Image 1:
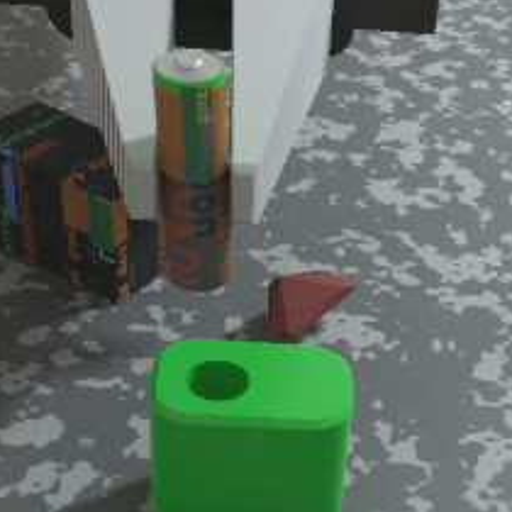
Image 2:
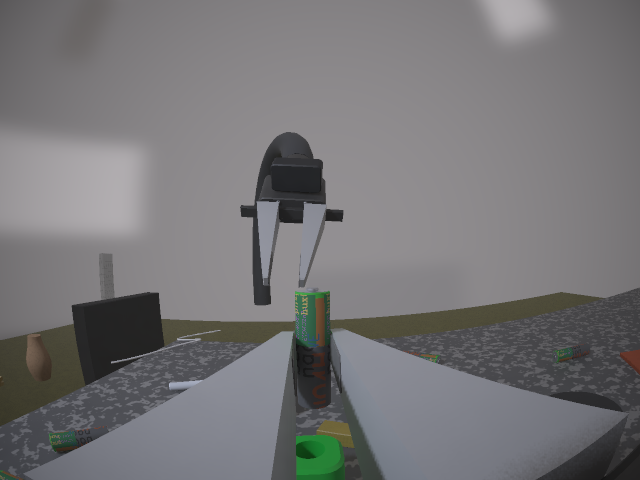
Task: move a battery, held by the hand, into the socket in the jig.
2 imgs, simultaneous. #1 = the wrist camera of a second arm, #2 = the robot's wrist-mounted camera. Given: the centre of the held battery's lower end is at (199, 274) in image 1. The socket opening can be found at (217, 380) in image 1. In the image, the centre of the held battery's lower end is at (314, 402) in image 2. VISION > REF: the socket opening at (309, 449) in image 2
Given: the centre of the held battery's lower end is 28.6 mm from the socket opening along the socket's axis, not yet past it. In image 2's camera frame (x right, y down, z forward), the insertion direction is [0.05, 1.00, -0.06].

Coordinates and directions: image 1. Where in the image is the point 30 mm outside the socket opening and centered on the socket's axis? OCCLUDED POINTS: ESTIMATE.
(219, 276)
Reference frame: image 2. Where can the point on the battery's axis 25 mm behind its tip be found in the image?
(313, 349)
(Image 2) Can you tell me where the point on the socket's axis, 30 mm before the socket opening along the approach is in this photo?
(304, 397)
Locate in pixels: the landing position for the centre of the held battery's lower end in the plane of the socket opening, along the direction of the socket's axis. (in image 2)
(318, 451)
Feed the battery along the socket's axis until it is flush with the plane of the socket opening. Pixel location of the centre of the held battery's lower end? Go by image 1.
(199, 373)
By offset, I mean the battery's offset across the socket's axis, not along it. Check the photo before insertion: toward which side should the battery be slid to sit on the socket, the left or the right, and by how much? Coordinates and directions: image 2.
The left, 4.3 mm
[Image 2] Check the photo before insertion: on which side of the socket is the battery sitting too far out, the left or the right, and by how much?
The right, 4.3 mm
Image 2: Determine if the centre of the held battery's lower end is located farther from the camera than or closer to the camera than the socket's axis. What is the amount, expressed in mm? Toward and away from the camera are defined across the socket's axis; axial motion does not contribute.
2.5 mm closer
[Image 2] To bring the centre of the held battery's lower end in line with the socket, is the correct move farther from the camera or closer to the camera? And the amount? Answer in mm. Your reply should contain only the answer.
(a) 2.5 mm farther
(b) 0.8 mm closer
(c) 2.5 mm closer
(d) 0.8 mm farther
a
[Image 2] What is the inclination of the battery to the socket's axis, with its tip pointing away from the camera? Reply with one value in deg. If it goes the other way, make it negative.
-1
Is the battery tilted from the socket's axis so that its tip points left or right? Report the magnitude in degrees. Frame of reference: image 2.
2° left
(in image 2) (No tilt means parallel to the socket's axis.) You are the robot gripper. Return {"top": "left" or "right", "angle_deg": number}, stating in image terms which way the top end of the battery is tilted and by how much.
{"top": "right", "angle_deg": 2}
